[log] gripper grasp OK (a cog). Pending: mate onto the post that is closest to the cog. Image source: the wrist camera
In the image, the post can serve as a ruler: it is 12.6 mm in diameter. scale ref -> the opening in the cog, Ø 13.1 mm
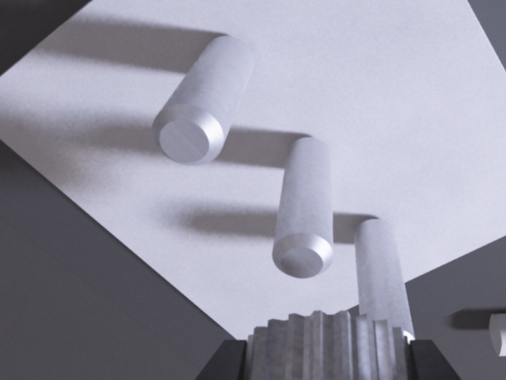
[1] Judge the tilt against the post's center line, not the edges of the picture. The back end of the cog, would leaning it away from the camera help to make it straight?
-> No

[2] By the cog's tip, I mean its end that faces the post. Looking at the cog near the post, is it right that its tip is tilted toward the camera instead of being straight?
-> Yes

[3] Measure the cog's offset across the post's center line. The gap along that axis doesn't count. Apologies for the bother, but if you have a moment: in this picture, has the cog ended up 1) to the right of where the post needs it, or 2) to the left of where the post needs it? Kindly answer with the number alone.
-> 1

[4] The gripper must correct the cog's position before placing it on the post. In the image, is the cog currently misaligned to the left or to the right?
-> To the right

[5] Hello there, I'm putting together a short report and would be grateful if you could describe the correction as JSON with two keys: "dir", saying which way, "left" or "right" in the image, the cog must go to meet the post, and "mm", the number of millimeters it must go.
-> {"dir": "left", "mm": 5.4}

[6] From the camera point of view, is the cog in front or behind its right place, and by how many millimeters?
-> Behind, 6.4 mm

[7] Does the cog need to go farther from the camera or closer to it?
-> Closer to the camera, by 6.4 mm.
